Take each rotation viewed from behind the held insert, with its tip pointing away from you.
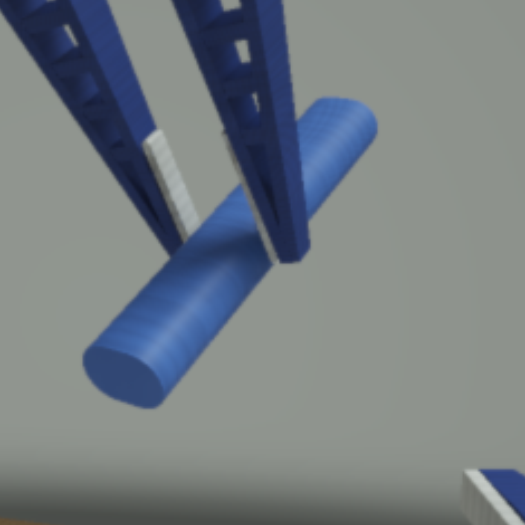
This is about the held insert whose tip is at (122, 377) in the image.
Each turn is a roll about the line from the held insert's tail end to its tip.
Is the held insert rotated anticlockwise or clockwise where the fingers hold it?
anticlockwise

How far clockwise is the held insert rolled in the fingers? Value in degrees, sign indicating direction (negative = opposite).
-16
